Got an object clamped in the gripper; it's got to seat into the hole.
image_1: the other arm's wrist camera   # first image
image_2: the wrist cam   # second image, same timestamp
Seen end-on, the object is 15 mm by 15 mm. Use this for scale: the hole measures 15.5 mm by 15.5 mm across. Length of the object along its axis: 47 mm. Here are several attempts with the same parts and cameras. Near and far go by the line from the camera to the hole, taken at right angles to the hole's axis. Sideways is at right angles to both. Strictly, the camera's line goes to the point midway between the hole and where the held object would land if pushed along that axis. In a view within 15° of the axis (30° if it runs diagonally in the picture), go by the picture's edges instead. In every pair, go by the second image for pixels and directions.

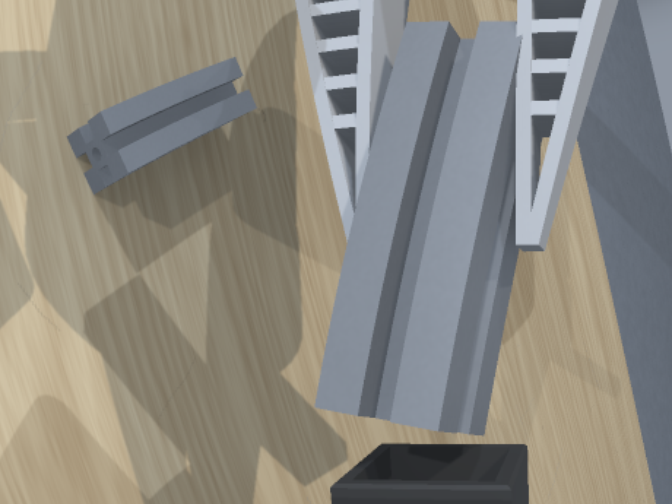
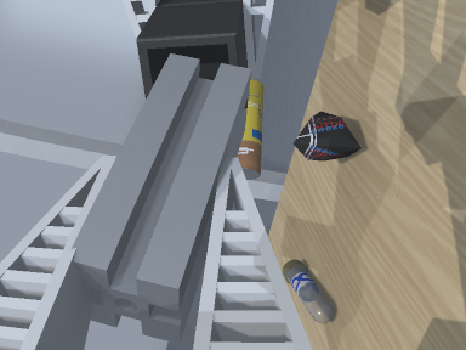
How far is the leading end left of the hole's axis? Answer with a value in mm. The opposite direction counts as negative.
-4
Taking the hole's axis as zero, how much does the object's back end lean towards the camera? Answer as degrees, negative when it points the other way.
-15
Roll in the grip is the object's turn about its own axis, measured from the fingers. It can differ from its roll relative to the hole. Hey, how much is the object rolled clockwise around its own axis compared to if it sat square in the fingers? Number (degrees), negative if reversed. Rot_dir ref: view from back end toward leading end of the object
7
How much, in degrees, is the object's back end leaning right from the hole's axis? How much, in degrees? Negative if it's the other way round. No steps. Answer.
-5
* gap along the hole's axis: 5 mm

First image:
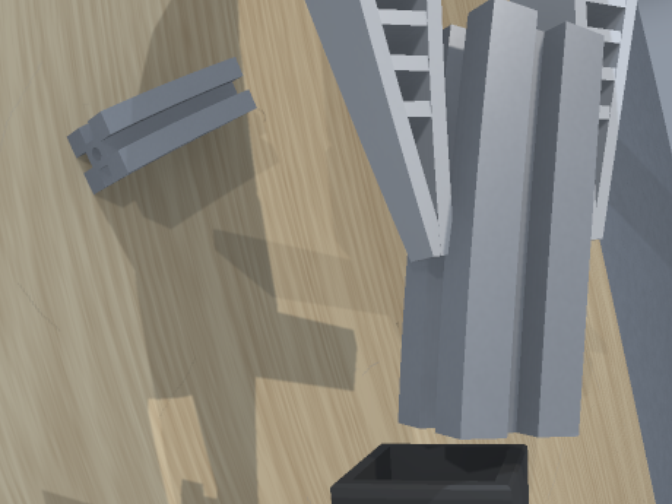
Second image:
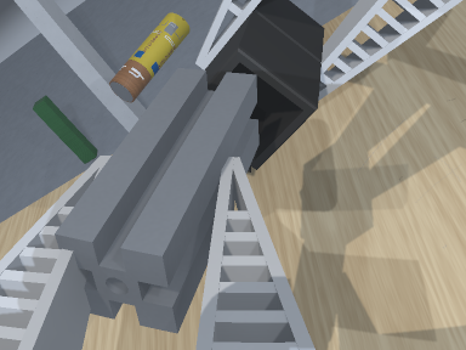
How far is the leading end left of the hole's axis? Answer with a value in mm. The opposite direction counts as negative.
6
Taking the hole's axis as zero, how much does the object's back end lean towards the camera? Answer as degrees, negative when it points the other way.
-4
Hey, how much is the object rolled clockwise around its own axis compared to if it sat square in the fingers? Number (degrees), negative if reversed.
-1
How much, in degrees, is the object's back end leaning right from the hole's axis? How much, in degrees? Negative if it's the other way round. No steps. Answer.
-5
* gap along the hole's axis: 4 mm

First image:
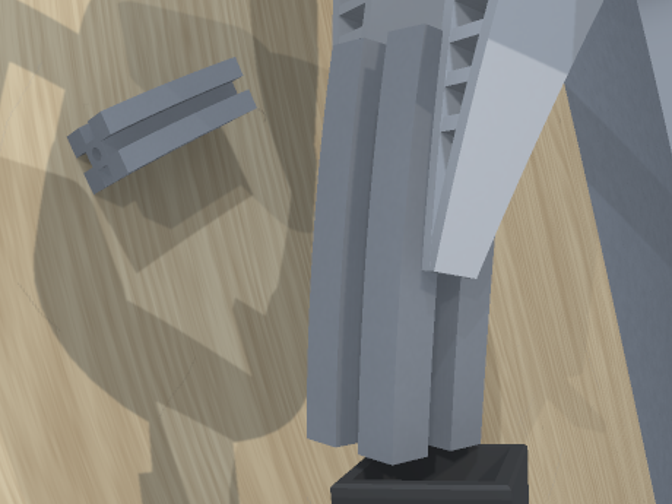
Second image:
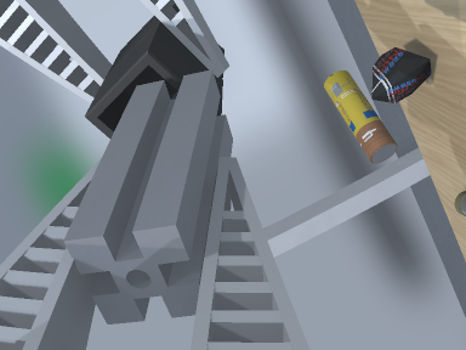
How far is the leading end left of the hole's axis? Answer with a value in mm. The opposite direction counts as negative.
-6
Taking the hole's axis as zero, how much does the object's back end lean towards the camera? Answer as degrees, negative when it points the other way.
-4
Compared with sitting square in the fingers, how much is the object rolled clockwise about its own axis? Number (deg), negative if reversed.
-12
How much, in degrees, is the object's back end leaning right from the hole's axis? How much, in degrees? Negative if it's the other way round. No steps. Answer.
-3
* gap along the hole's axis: 2 mm

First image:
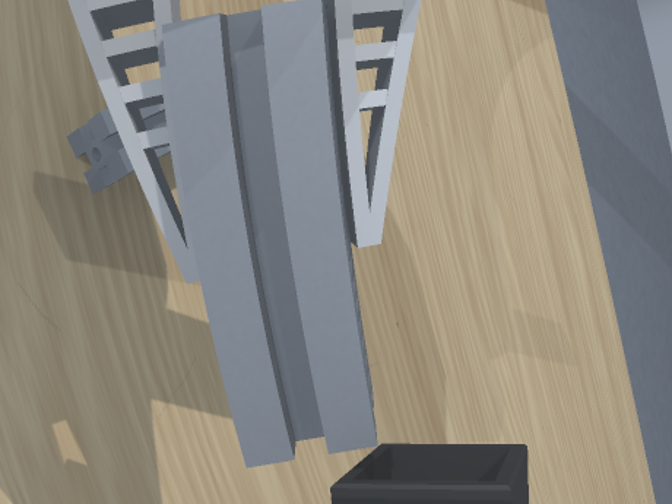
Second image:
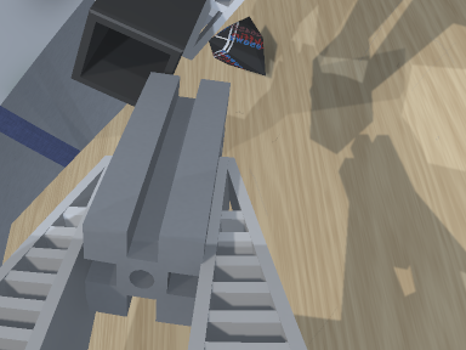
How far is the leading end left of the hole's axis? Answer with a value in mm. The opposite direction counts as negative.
-15
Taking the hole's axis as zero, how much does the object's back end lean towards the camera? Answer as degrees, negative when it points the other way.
18
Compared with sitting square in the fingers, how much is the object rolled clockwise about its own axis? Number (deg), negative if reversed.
9
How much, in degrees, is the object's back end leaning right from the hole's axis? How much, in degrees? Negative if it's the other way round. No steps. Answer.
1
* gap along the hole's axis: 4 mm

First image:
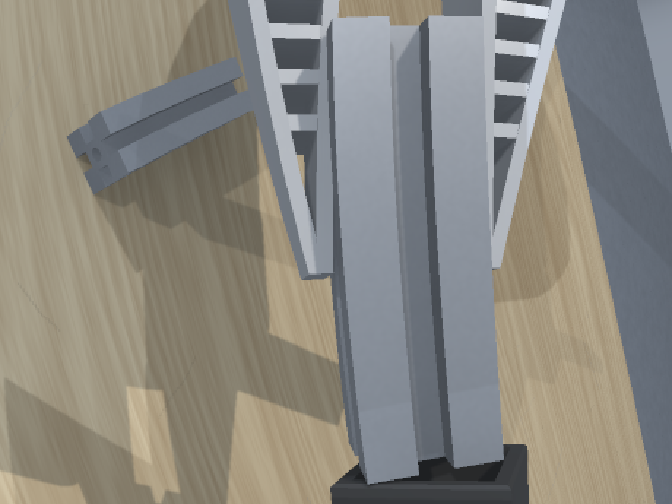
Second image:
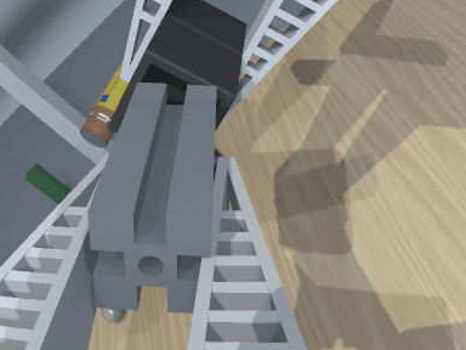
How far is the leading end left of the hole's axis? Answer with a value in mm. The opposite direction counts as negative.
-2
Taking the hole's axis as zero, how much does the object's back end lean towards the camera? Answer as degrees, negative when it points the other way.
6
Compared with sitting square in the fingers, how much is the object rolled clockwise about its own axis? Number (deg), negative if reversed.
5
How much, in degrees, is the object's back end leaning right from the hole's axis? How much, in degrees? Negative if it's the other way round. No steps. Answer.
3
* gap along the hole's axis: 1 mm
